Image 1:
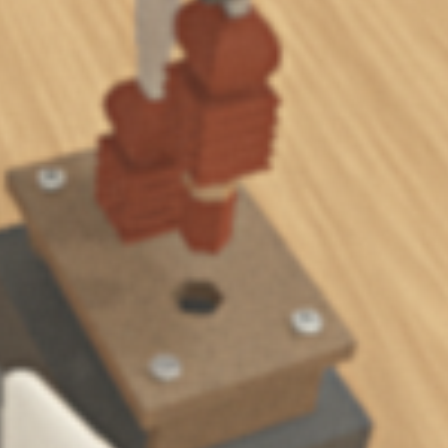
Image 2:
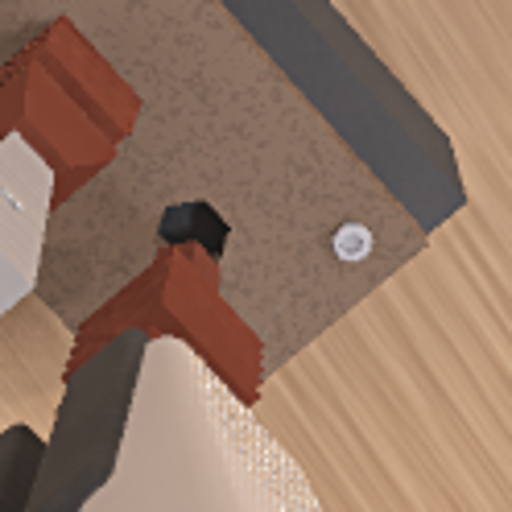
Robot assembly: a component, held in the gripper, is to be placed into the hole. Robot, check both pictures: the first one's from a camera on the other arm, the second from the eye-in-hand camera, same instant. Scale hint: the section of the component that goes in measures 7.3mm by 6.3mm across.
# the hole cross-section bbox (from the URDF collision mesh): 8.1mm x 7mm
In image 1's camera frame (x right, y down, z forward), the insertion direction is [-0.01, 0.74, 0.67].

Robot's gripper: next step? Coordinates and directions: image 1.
It's lined up and straight, so slide it straight in.
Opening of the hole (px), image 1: (198, 297)
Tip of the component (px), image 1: (204, 238)
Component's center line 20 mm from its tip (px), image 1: (217, 128)
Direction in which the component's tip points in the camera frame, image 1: [-0.01, 0.74, 0.67]
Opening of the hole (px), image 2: (192, 235)
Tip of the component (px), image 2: (184, 274)
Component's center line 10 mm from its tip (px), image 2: (176, 311)
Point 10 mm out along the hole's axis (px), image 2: (185, 268)
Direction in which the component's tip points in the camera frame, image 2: [-0.03, -0.17, 0.99]
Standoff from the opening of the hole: 11.8 mm
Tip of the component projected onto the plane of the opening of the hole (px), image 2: (192, 235)
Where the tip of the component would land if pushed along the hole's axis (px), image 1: (198, 297)
